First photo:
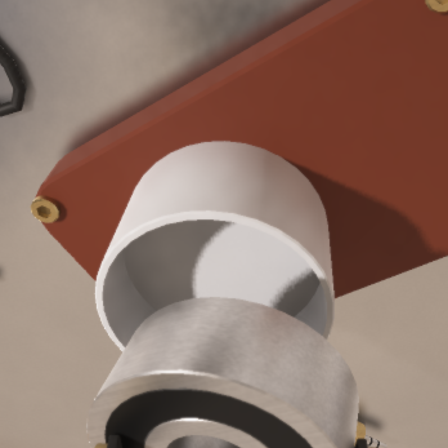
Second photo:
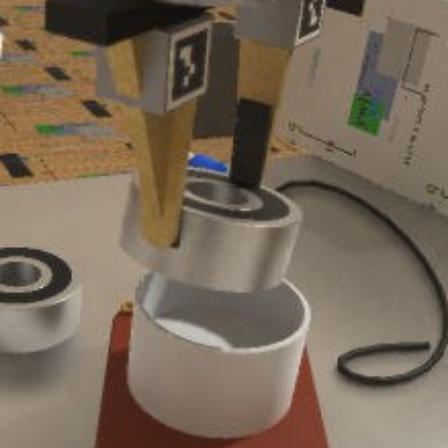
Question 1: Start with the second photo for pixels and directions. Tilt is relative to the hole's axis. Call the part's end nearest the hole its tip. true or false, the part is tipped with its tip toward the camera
true
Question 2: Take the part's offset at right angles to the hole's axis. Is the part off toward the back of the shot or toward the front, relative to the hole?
Toward the front
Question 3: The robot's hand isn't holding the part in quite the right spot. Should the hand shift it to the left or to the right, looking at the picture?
It should shift it to the right.
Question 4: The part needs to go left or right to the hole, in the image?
Right
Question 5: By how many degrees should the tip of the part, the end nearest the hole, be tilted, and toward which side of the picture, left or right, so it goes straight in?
6° to the right
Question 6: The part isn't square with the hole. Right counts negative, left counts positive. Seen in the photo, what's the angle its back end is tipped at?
-6°
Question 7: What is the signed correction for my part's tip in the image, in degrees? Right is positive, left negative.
6°
